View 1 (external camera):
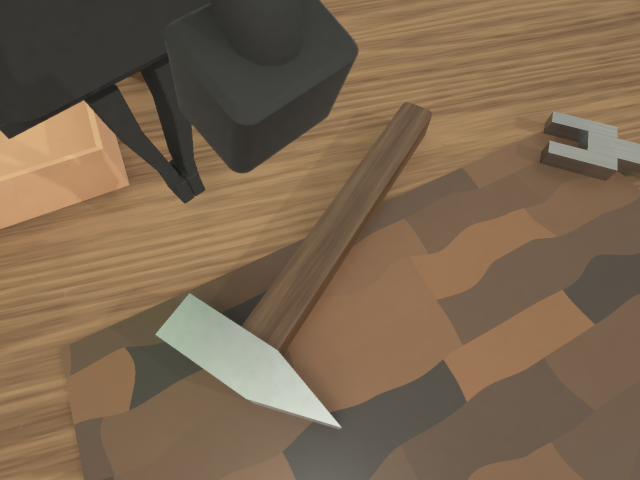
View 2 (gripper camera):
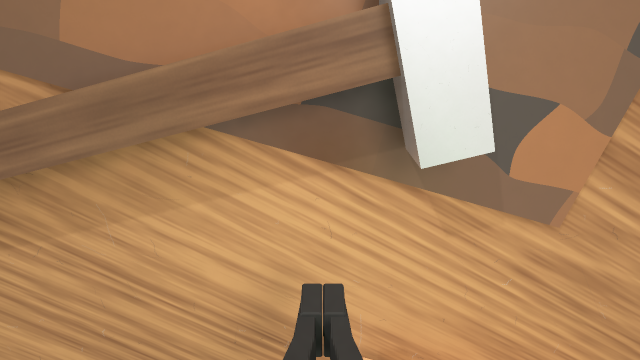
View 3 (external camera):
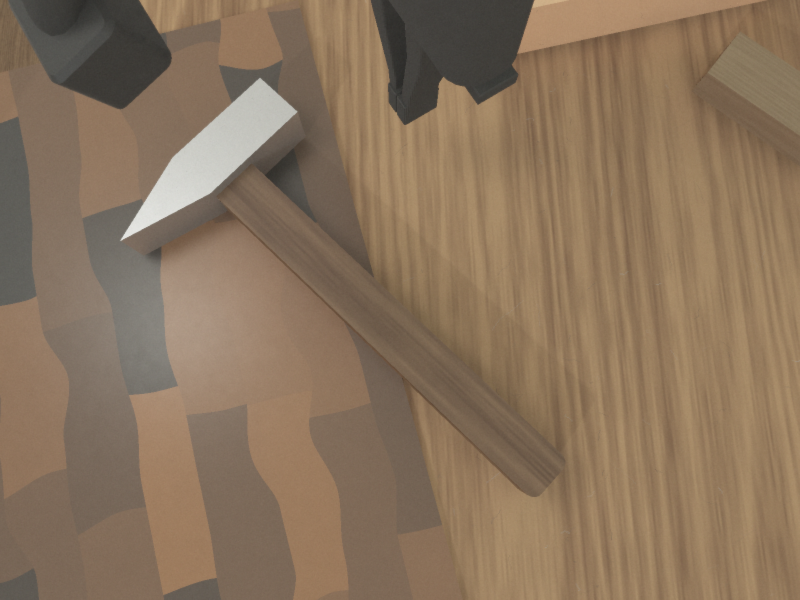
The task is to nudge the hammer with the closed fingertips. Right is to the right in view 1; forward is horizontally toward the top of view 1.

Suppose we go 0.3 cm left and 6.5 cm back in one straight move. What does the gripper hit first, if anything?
Nothing
